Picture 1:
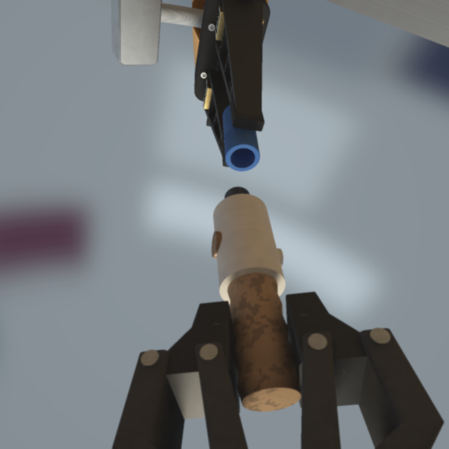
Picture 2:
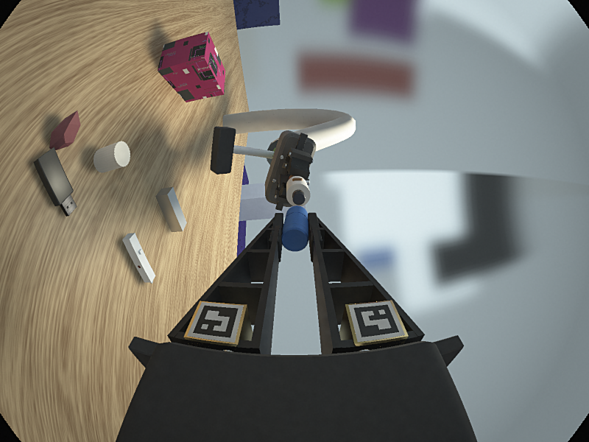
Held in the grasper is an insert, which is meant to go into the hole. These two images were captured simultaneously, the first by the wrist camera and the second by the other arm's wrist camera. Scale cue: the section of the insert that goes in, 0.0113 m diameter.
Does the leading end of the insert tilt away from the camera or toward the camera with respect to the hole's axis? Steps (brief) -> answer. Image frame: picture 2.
Leading end at [299, 199]
50 mm back along its center line: [296, 186]
If it were straight, that would be at [300, 184]
The difference has a component of 1.6 px away from the camera
At about 0.88 px/mm, that's 1.6 / 0.88 = 1.8 mm
Its rear end leans asin(1.8 / 50) = 2° that way, so its leading end points toward the camera
Answer: toward

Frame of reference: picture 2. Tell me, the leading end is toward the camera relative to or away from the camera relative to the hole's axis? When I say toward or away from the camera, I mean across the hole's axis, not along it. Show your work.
Picture 2: leading end at [299, 199], hole at [297, 215]
Picture 1: leading end at [237, 196], hole at [242, 158]
Let g be the gap along the axis, d the offset away from picture 2's camera, and s the offset to the right in picture 2
s ≈ 0.3 mm
In picture 2 it looks 14.7 mm out along the axis: 0.39 g - 0.92 d = 14.7
In picture 1 it looks 16.0 mm out along the axis: 0.61 g + 0.19 d + 0.77 s = 16.0
Solving: g = 27.2 mm, d = -4.4 mm
Answer: toward

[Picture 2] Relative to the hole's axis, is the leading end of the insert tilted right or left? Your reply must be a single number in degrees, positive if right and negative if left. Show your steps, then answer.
Leading end at [299, 199]
50 mm back along its center line: [296, 186]
If it were straight, that would be at [300, 184]
The difference has a component of 3.6 px left
At about 0.91 px/mm, that's 3.6 / 0.91 = 4.0 mm
Its rear end leans asin(4.0 / 50) = 5° that way, so its leading end points right
Answer: 5

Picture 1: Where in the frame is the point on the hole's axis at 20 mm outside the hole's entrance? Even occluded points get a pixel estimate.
[245, 185]

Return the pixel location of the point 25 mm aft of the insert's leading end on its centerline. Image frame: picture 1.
[243, 236]

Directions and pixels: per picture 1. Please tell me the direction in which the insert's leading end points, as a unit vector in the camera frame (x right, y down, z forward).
[-0.08, -0.69, 0.72]

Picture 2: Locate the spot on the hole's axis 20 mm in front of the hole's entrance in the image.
[297, 206]

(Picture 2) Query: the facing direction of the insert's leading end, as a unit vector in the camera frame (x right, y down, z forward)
[0.03, 0.39, -0.92]

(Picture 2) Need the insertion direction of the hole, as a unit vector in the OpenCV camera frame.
[-0.05, 0.41, -0.91]

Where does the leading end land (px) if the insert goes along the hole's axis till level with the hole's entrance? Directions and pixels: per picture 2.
[297, 210]

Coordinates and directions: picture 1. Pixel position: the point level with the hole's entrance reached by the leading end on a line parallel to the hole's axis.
[233, 158]

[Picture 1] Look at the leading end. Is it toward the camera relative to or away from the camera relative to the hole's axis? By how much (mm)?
0.7 mm toward
